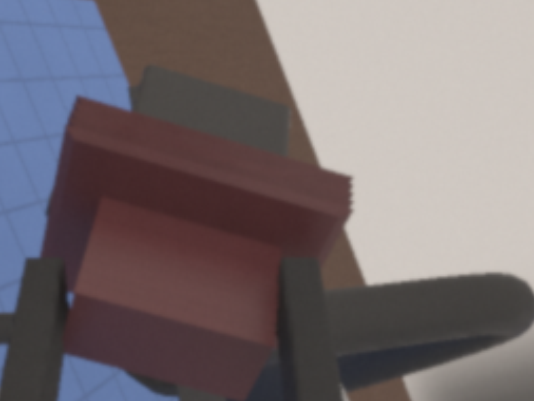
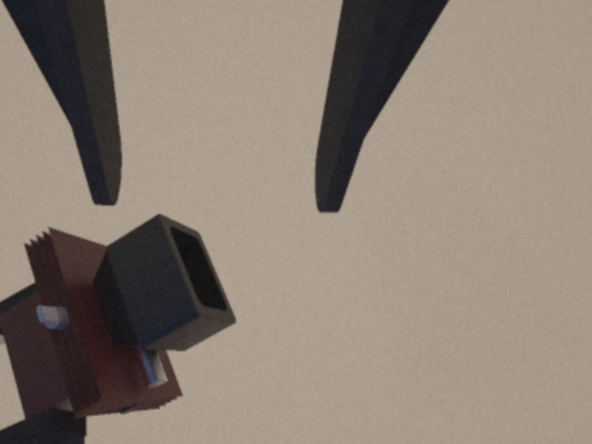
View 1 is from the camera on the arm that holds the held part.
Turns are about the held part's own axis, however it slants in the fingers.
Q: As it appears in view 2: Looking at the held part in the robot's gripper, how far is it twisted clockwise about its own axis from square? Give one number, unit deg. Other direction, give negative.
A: -14.7
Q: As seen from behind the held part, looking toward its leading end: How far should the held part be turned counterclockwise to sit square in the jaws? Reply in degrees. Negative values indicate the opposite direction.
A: 14.7
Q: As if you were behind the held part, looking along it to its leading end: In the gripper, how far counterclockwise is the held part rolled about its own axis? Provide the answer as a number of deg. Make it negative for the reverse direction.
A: -14.7
